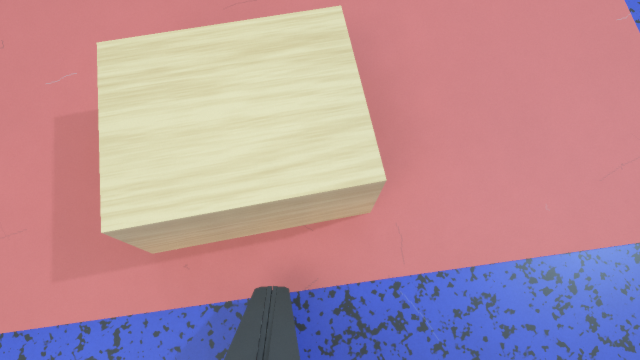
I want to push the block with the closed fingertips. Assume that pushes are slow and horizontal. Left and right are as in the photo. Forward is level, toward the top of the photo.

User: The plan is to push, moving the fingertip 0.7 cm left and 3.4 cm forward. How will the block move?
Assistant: It slides along with almost no turn.

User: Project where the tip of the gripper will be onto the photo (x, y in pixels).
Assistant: (251, 173)
